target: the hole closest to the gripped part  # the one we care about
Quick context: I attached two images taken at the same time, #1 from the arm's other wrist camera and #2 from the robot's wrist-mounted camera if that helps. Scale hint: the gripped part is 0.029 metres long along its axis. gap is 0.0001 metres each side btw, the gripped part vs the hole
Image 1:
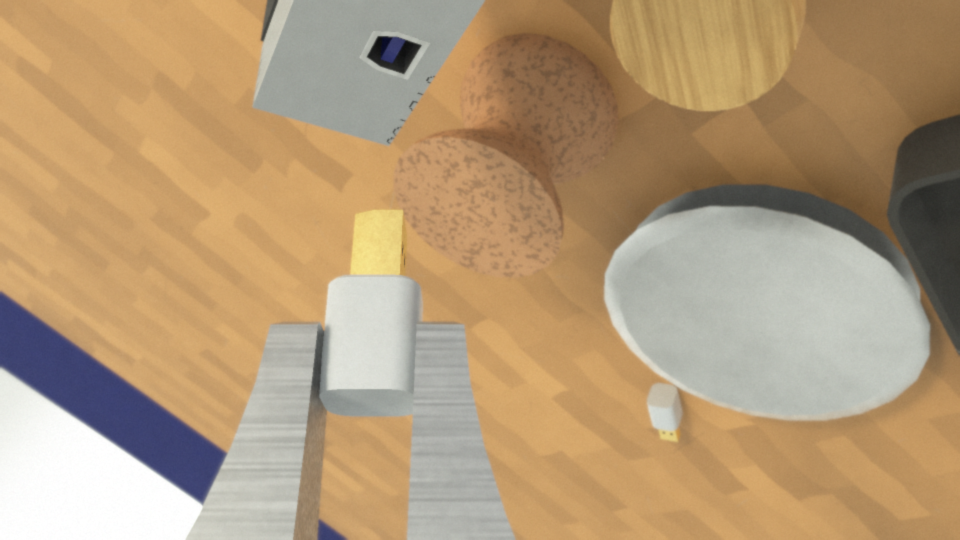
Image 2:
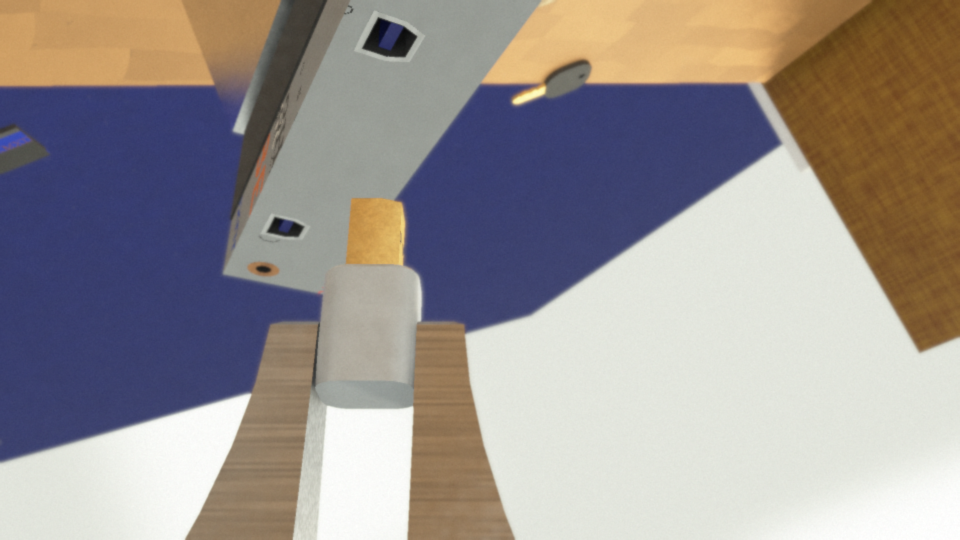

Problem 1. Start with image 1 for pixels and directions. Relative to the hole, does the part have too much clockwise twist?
No.
